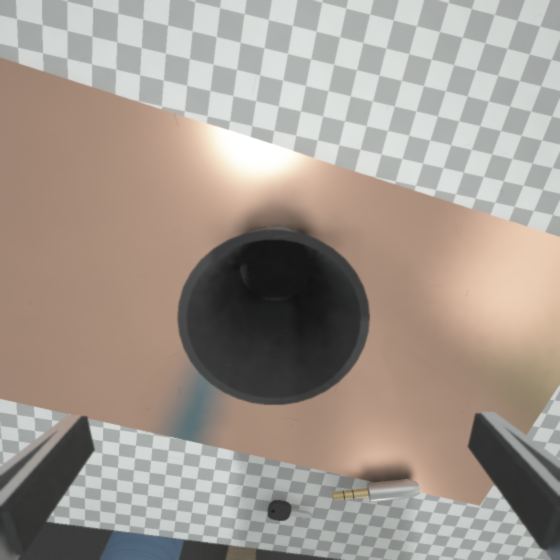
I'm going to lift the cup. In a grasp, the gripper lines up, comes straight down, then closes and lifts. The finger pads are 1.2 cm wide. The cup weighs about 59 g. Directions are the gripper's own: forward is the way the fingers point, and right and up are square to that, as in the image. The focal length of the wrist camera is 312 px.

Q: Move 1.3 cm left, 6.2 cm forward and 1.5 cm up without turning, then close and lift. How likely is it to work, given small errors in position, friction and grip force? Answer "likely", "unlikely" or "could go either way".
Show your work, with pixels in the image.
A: Open fingertips: [133, 301] and [368, 300]
Their height above the table: 6.3 cm
Way in: clear.
The fingers overlap it by 2.5 cm from their tips.
Width at the pads: 7.2 cm
Once gripped, the pads press on it head-on.
Weight: about 59 g
Center of mass: [274, 287], 0.1 cm horizontally from the middle of where it's gripped
The pads can hold that.
Answer: likely

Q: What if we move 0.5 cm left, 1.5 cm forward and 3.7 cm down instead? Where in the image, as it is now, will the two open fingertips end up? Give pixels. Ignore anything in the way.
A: [120, 481] and [413, 479]

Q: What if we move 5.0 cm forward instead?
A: [157, 344] and [402, 342]

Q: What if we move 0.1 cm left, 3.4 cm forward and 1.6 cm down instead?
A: [143, 399] and [411, 397]

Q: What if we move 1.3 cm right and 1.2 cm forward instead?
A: [152, 402] and [486, 400]

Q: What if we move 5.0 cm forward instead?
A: [156, 345] and [403, 343]

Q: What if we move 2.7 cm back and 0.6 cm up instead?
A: [9, 512] and [555, 506]
